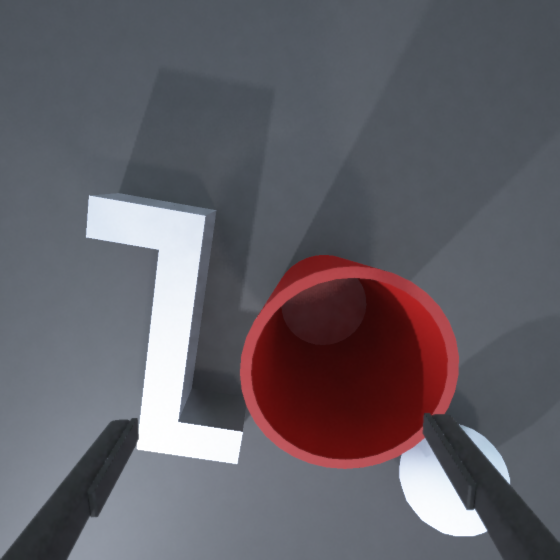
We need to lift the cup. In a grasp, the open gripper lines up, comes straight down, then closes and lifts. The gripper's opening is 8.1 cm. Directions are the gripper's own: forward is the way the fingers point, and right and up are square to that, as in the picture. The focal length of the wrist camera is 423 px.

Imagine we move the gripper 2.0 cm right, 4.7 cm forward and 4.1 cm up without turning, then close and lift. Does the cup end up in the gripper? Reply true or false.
false

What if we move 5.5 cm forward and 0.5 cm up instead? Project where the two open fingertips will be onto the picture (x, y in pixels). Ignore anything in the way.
[180, 338] and [378, 335]

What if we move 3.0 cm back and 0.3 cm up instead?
[93, 495] and [470, 488]

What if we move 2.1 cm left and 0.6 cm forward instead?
[76, 417] and [347, 412]
